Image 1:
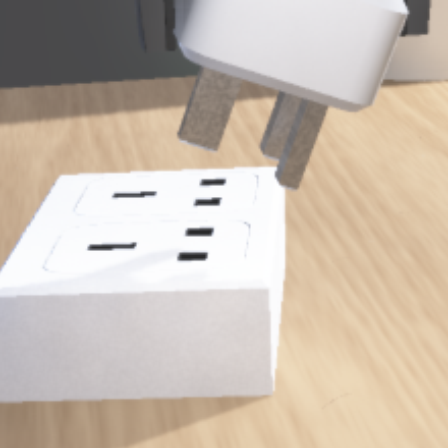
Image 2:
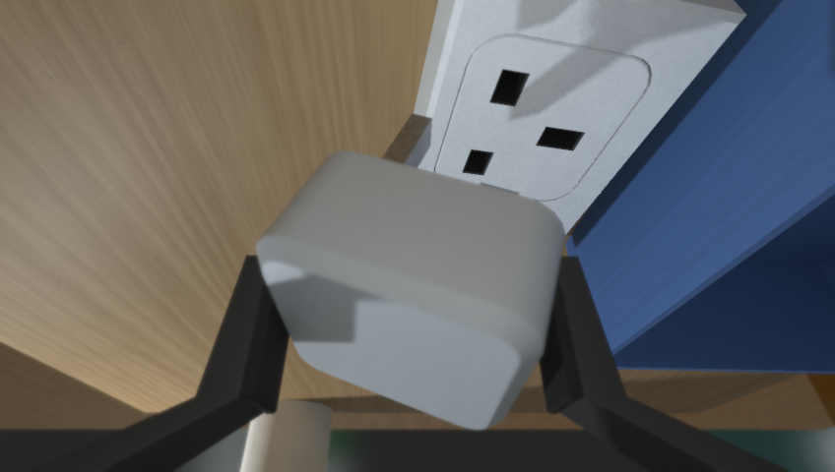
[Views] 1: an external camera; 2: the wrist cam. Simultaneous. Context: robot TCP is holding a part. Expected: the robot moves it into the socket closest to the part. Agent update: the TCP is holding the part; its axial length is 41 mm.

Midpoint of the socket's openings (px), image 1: (148, 245)
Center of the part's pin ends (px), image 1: (232, 156)
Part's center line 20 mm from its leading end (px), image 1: (266, 59)
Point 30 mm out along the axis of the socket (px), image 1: (141, 95)
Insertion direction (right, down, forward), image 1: [0.06, 0.94, 0.33]
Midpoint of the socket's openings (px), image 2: (530, 134)
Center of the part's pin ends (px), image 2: (463, 183)
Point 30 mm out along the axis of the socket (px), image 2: (556, 239)
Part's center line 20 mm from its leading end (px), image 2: (431, 254)
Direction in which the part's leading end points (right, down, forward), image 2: [0.35, -0.71, 0.61]
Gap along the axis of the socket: 17.1 mm
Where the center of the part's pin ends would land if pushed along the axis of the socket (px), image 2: (458, 129)
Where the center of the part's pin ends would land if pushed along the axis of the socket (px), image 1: (235, 240)
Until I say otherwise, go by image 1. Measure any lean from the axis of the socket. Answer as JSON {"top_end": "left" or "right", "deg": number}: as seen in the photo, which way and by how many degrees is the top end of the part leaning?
{"top_end": "right", "deg": 21.5}
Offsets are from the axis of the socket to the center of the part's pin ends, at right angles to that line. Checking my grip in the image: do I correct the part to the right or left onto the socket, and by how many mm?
Left, 17.3 mm
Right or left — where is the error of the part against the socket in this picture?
Right
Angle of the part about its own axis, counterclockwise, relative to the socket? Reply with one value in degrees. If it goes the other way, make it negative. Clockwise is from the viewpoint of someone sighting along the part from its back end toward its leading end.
10.1
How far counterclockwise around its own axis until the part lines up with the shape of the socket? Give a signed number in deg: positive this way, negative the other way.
-10.1
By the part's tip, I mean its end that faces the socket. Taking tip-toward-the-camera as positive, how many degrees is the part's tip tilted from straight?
-2.8 degrees
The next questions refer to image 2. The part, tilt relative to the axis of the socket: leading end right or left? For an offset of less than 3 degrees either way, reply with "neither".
Right
